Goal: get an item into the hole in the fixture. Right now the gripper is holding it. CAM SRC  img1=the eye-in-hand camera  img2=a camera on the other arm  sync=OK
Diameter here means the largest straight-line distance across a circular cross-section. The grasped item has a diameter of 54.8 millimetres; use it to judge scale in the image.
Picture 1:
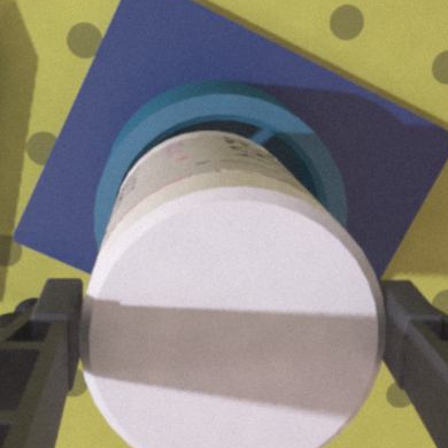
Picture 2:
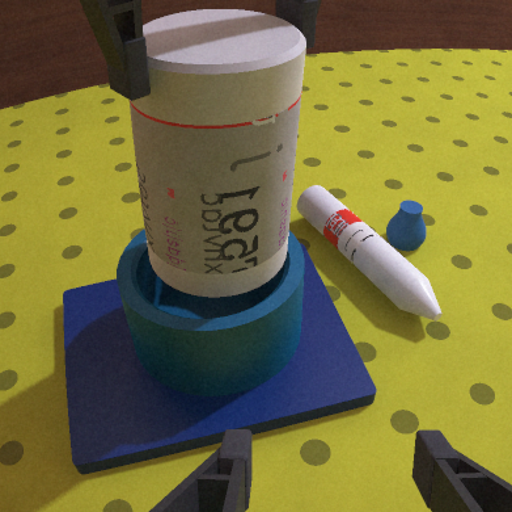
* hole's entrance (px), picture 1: (221, 220)
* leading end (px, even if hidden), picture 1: (207, 223)
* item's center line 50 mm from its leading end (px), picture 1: (219, 274)
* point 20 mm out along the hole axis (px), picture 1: (227, 241)
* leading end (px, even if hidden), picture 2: (218, 250)
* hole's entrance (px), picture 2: (209, 260)
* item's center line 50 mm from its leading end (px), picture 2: (215, 141)
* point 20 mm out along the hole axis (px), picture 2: (205, 220)
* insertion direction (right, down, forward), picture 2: [-0.07, 0.64, 0.76]
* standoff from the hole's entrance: 2.9 mm
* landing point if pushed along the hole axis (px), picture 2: (218, 256)
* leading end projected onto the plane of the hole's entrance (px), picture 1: (207, 220)

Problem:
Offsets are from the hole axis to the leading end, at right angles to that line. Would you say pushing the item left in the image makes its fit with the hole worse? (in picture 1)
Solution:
Yes

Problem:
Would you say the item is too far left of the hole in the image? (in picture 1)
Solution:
Yes

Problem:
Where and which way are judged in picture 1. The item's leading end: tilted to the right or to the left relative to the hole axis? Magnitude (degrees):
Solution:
left, 1 deg

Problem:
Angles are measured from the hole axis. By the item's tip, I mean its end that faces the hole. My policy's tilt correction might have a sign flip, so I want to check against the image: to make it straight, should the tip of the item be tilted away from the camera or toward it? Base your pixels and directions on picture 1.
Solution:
The tip should be tilted toward the camera.

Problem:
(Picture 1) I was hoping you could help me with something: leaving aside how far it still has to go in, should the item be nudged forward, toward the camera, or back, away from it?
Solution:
back

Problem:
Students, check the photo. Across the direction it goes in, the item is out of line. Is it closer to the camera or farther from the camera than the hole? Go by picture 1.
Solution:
Closer

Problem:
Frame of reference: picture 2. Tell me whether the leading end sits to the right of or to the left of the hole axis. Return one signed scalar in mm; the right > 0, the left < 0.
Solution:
3.7

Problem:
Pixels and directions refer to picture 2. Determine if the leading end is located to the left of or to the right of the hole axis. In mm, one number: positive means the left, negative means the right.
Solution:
-3.7
